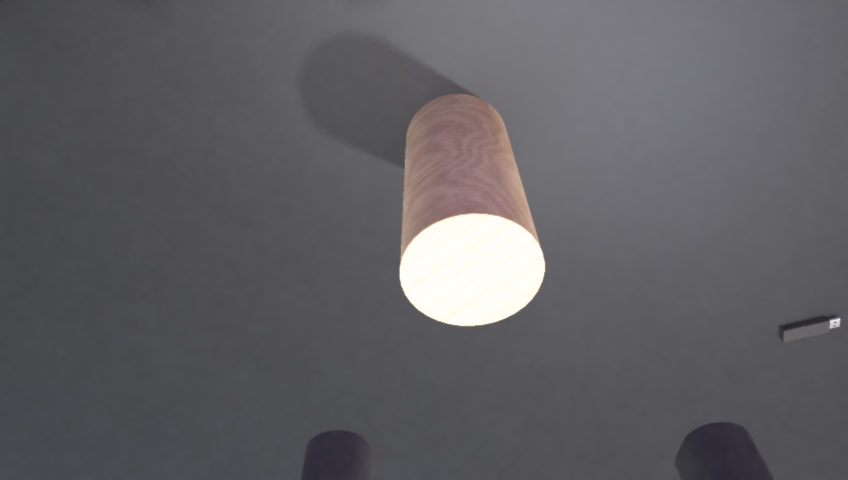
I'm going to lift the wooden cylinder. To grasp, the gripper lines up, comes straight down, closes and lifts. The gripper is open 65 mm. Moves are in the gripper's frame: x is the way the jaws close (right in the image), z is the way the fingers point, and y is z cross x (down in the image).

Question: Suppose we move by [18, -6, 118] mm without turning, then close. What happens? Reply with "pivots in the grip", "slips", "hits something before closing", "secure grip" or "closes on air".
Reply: hits something before closing

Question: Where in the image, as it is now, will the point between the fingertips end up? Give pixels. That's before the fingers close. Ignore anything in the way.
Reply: [526, 161]

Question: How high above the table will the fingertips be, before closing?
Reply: 73 mm
